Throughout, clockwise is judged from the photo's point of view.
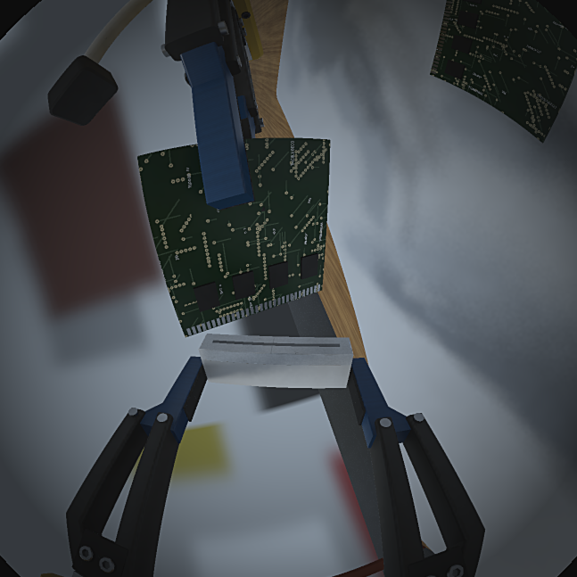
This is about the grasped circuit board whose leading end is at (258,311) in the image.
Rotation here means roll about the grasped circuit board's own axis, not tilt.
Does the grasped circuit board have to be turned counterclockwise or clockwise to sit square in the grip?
clockwise
